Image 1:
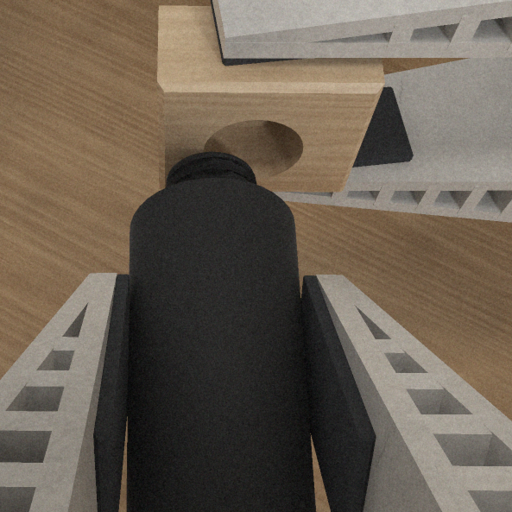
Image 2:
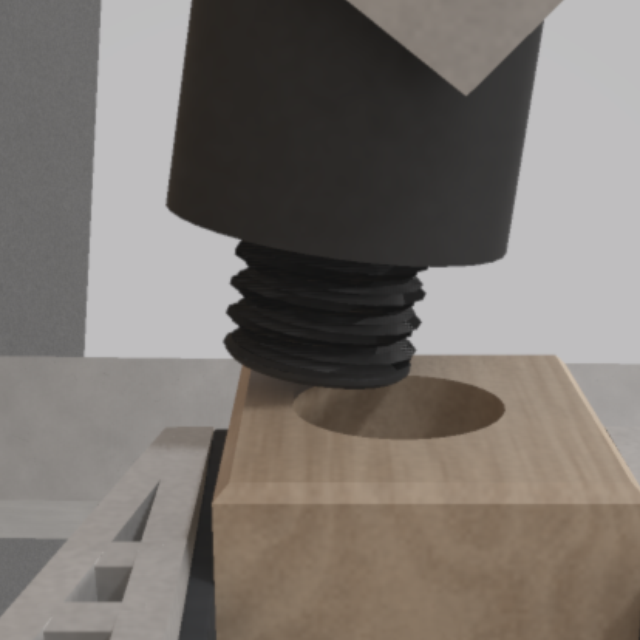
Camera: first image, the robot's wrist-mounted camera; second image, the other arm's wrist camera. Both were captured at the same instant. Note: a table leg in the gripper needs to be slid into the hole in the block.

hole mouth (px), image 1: [253, 151]
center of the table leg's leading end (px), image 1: [210, 181]
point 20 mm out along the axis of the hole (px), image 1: [257, 258]
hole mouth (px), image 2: [398, 404]
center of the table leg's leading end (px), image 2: [317, 360]
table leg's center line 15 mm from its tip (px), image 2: [343, 178]
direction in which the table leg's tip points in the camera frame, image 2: [-0.14, 0.93, 0.34]
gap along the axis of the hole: 1.7 mm
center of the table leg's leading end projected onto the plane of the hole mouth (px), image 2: [317, 380]
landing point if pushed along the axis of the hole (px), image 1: [210, 173]
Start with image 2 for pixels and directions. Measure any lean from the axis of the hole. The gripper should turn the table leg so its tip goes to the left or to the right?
So the tip goes to the right.
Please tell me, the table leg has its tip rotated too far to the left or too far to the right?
Too far to the left.
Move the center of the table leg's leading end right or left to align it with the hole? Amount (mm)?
6.5 mm right
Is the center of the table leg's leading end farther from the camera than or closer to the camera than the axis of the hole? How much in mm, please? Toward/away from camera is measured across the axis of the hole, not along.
6.6 mm farther
